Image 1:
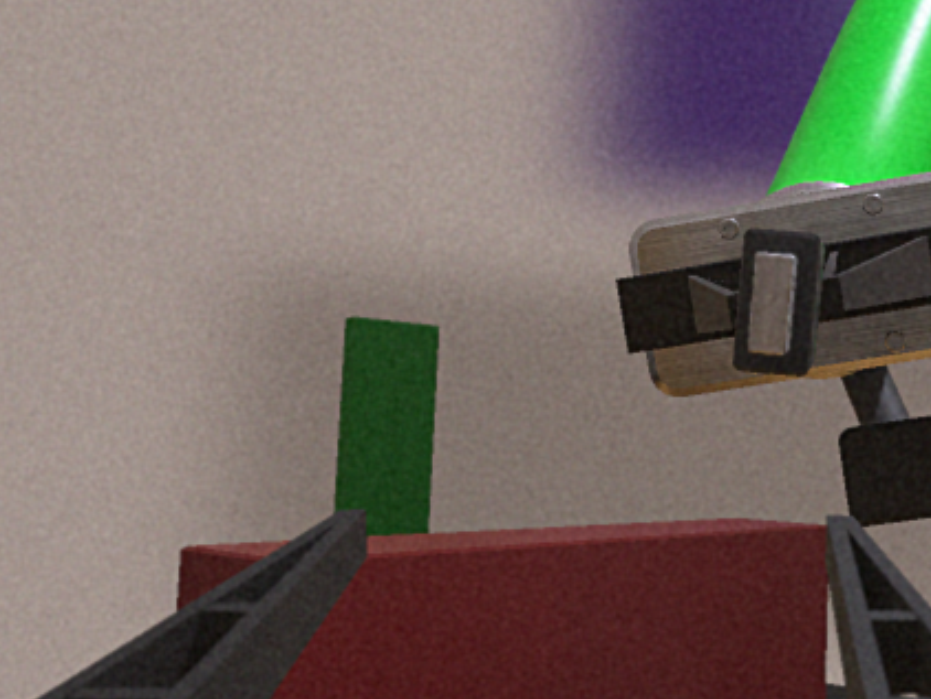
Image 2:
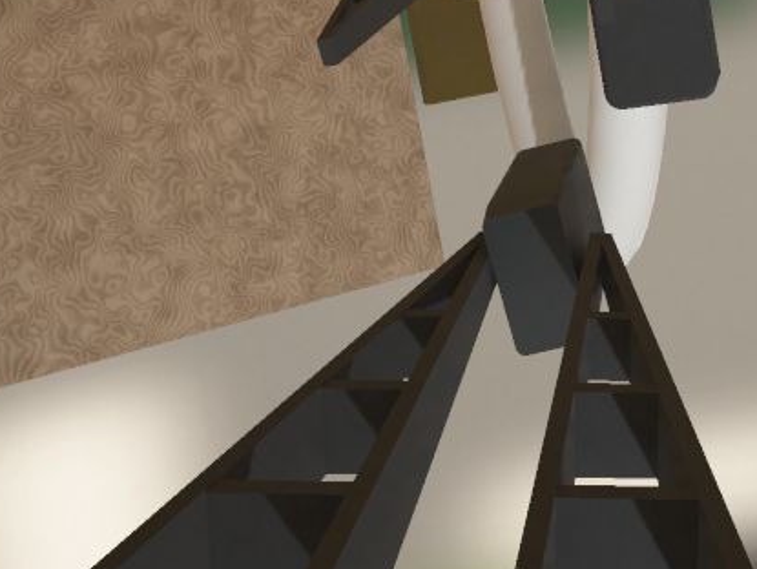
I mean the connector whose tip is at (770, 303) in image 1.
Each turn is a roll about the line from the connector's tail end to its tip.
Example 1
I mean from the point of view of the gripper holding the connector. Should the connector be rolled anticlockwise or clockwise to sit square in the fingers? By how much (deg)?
Clockwise, 14 degrees

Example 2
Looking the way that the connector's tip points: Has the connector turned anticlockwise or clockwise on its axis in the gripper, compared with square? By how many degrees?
Anticlockwise, 14 degrees

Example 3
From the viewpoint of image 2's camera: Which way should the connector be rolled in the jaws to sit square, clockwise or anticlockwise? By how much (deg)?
Clockwise, 14 degrees

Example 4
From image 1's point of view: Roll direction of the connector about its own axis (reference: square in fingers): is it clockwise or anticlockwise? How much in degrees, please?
Clockwise, 14 degrees
